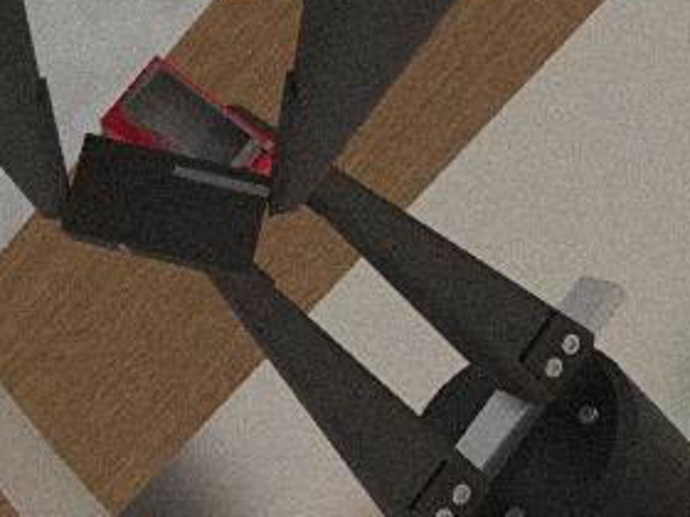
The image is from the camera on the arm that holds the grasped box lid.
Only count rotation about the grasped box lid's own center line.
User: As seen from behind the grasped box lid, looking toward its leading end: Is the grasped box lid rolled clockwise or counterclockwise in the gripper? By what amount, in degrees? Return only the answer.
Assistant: clockwise, 15 deg

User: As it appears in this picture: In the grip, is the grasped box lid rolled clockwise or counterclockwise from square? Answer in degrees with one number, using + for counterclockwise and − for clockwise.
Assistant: -15

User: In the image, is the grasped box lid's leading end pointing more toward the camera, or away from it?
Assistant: away

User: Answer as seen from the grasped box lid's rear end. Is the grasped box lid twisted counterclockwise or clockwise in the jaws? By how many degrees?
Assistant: clockwise, 15 deg
